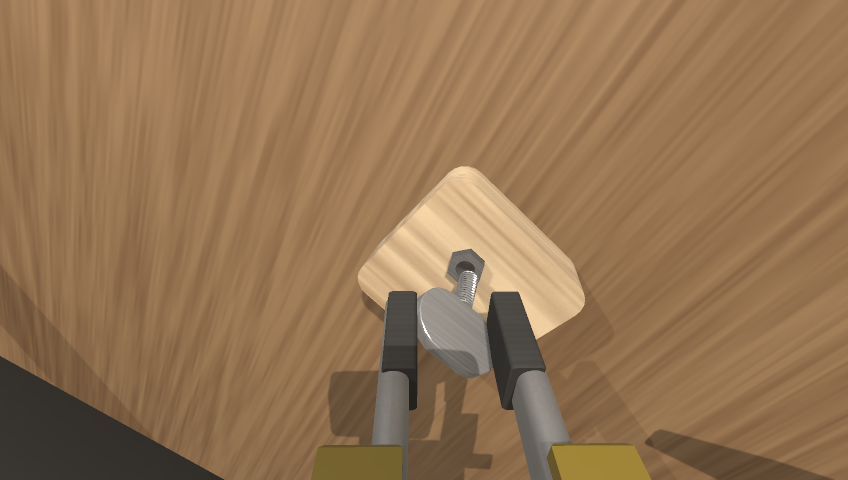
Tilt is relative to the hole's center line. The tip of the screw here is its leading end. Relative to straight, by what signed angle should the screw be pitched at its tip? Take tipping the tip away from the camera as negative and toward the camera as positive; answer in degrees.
-11.2°
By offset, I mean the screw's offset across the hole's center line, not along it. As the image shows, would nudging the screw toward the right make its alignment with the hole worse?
Yes
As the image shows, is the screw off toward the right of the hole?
Yes
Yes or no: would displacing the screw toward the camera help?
Yes
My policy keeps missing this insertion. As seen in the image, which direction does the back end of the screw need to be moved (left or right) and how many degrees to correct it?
Right, 2.8 degrees
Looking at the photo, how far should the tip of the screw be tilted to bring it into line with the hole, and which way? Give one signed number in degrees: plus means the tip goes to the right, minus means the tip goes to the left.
-2.8°
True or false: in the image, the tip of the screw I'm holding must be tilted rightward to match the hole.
False
